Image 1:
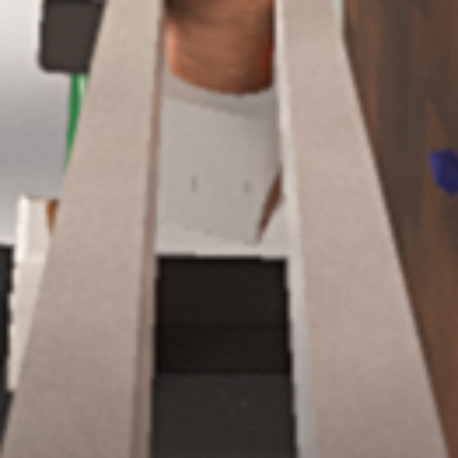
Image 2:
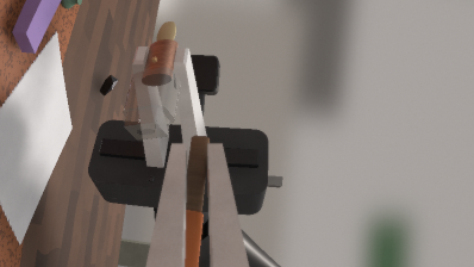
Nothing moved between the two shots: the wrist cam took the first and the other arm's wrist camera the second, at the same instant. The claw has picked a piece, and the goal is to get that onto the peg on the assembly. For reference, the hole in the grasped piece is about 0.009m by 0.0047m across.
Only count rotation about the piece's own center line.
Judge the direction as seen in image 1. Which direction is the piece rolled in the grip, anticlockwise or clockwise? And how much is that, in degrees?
clockwise, 20°

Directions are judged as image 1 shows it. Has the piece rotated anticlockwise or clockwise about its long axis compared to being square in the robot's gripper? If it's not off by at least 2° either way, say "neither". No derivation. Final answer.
clockwise

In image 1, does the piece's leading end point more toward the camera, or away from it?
away
